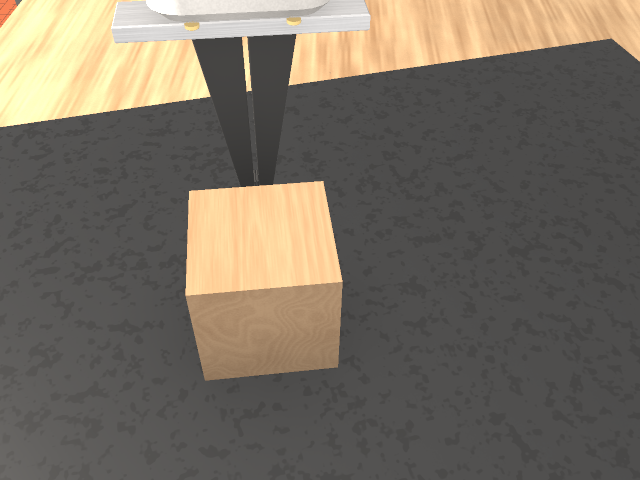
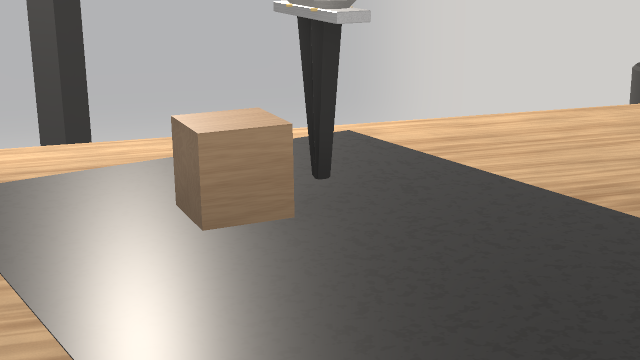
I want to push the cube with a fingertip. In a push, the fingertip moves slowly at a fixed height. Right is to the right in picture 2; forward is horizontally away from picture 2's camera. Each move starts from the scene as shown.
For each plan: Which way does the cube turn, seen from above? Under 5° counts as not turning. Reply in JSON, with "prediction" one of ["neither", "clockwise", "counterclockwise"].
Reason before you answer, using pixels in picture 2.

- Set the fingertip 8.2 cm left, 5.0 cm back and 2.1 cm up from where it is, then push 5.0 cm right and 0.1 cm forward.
Center of mass: (231, 165)
Path: (159, 166) to (258, 164)
Looking along the push, its line passes 2.8 cm right of the center of mass.
Pushing on the right turns it counterclockwise.
Answer: {"prediction": "counterclockwise"}

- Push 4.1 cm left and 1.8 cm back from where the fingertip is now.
Center of mass: (231, 165)
Path: (321, 177) to (246, 187)
The line of the push goes through the center of mass.
That leaves almost no lever to turn it.
Answer: {"prediction": "neither"}

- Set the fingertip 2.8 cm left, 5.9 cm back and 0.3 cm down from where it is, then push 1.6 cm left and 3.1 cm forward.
Center of mass: (231, 165)
Path: (265, 214) to (239, 197)
Looking along the push, its line passes 0.1 cm right of the center of mass.
That leaves almost no lever to turn it.
Answer: {"prediction": "neither"}

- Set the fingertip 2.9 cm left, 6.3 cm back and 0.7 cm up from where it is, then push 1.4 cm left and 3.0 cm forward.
Center of mass: (231, 165)
Path: (262, 197) to (240, 181)
The line of the push goes through the center of mass.
That leaves almost no lever to turn it.
Answer: {"prediction": "neither"}

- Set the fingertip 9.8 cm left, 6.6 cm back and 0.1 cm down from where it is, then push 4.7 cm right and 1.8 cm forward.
Center of mass: (231, 165)
Path: (124, 216) to (222, 204)
Looking along the push, its line passes 2.4 cm right of the center of mass.
Pushing on the right turns it counterclockwise.
Answer: {"prediction": "counterclockwise"}

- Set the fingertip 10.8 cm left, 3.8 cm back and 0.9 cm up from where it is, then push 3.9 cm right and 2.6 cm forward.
Center of mass: (231, 165)
Path: (114, 182) to (195, 169)
Looking along the push, its line passes 2.0 cm left of the center of mass.
Pushing on the left turns it clockwise.
Answer: {"prediction": "clockwise"}

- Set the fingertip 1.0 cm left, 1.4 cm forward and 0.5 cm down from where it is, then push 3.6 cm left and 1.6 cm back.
Center of mass: (231, 165)
Path: (304, 180) to (240, 188)
Looking along the push, its line passes 1.6 cm right of the center of mass.
Pushing on the right turns it counterclockwise.
Answer: {"prediction": "counterclockwise"}

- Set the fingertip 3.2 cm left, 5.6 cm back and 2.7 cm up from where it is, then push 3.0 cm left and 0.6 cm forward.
Center of mass: (231, 165)
Path: (256, 155) to (196, 153)
Looking along the push, its line passes 3.1 cm left of the center of mass.
Pushing on the left turns it clockwise.
Answer: {"prediction": "clockwise"}
